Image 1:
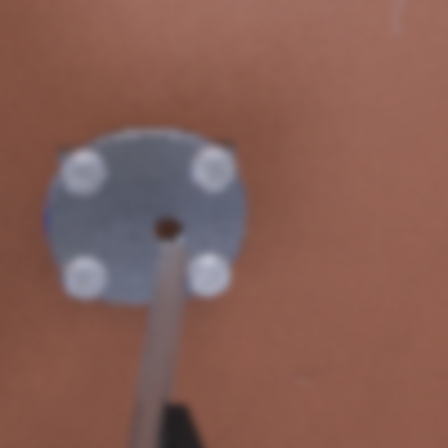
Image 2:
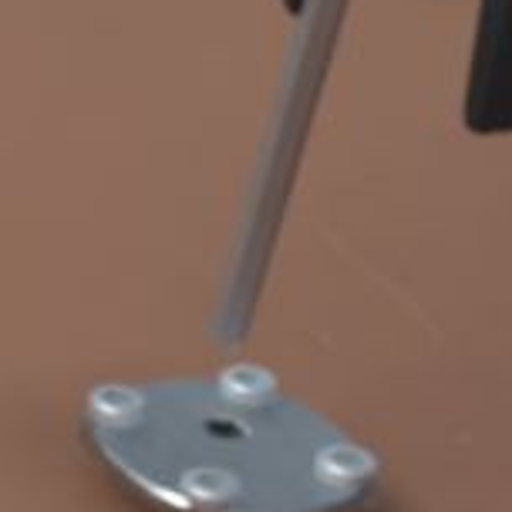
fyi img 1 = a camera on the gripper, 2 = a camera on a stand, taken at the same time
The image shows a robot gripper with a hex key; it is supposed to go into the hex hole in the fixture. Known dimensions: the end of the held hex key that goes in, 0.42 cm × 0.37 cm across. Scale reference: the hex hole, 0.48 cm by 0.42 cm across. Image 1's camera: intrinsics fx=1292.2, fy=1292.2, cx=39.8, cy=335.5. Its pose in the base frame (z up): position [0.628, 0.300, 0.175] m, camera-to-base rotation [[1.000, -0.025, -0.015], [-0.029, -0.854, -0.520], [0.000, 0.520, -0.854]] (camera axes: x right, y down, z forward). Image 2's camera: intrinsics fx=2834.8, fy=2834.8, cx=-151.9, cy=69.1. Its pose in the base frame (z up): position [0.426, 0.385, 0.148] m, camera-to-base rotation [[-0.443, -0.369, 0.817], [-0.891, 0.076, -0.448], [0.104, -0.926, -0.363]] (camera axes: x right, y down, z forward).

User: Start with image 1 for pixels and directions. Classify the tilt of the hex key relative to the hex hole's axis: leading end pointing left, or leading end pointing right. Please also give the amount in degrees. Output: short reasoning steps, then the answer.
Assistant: Leading end at (174, 253)
30 mm back along its center line: (157, 373)
If it were straight, that would be at (196, 371)
The difference has a component of 38.8 px left
At about 8.44 px/mm, that's 38.8 / 8.44 = 4.6 mm
Its back end leans asin(4.6 / 30) = 9° that way, so its leading end points right
Answer: 9° right
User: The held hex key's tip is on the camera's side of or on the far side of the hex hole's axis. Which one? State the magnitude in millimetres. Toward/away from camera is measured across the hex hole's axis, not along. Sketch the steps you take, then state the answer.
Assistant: Image 1: leading end at (174, 253), hex hole at (168, 231)
Image 2: leading end at (225, 338), hex hole at (225, 426)
Let g be the gap along the axis, d the offset away from image 1's camera, and s the offset to the right in image 1
s ≈ 0.2 mm
In image 1 it looks 3.1 mm out along the axis: 0.46 g + 0.89 d = 3.1
In image 2 it looks 9.2 mm out along the axis: 0.89 g + 0.34 d + 0.3 s = 9.2
Solving: g = 11.1 mm, d = -2.3 mm
Answer: 2.3 mm to the camera's side
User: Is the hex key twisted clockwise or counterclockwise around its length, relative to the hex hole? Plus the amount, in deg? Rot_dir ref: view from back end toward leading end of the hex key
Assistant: 2° clockwise
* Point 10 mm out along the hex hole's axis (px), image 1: (174, 263)
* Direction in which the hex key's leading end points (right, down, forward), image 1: [0.15, -0.53, 0.84]
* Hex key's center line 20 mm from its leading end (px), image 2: (272, 180)
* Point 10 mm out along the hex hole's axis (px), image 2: (239, 344)
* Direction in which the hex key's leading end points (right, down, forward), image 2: [-0.18, 0.86, 0.48]
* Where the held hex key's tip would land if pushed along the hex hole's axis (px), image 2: (209, 430)
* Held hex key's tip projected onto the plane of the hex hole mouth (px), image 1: (167, 218)
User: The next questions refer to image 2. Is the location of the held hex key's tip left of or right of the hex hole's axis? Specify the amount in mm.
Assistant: 1.6 mm left
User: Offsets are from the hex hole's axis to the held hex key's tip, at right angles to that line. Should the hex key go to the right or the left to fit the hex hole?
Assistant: It should go to the right.
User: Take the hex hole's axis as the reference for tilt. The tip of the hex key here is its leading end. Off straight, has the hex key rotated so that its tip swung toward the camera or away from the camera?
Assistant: Away from the camera
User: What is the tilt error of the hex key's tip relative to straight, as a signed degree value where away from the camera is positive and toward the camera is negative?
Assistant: +7°
